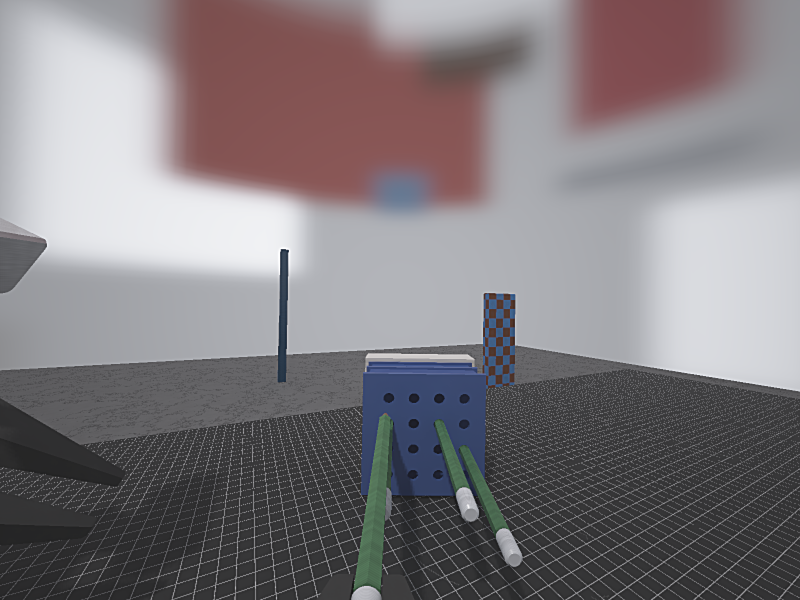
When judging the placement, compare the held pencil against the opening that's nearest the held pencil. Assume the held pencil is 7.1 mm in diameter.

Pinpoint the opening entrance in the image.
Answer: (388, 398)
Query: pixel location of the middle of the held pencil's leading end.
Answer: (385, 413)
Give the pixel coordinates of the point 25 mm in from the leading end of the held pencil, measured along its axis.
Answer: (384, 429)
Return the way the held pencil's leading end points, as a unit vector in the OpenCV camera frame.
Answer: [-0.01, 0.01, 1.00]
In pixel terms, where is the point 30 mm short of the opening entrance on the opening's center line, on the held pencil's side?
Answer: (387, 413)
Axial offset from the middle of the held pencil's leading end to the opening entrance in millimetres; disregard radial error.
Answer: 24 mm
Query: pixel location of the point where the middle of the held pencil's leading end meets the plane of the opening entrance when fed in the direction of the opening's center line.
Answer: (386, 400)
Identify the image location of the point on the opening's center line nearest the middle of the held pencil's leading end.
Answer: (387, 410)
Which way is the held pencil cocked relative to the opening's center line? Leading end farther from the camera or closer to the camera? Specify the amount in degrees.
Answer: 0°
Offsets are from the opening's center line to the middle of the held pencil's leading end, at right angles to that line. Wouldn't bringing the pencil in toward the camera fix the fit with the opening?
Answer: Yes
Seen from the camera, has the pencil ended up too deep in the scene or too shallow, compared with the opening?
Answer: Too deep
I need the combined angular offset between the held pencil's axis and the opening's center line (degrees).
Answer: 0
